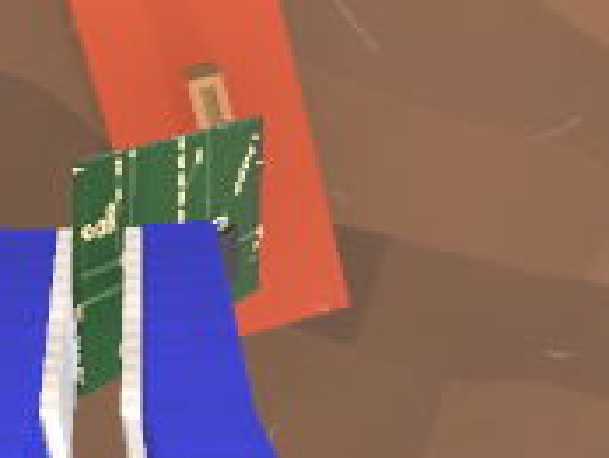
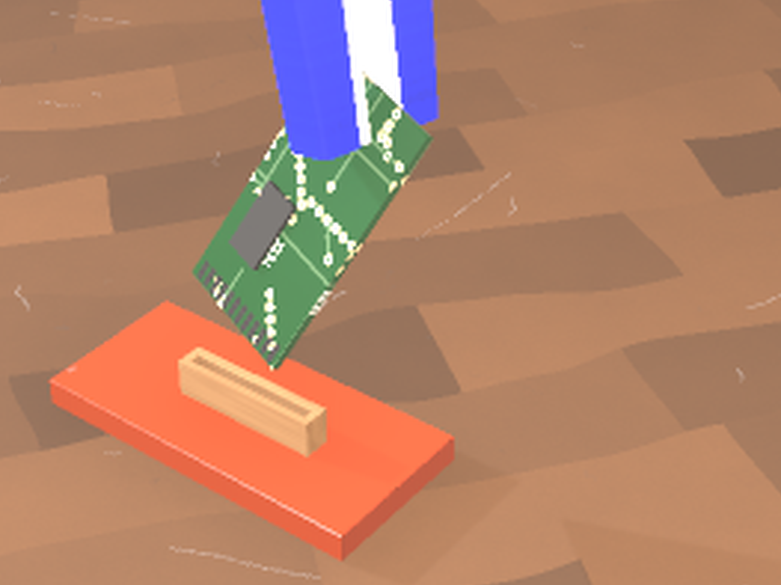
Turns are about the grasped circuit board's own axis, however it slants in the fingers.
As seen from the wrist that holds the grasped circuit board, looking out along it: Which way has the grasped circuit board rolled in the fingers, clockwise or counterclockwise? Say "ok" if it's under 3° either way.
Clockwise
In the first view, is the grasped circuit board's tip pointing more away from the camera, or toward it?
Away
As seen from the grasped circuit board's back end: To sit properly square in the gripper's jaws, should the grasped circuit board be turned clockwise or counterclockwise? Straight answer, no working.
Counterclockwise
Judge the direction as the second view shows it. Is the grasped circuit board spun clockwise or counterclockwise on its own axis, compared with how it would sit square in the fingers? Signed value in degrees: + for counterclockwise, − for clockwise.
-5.2
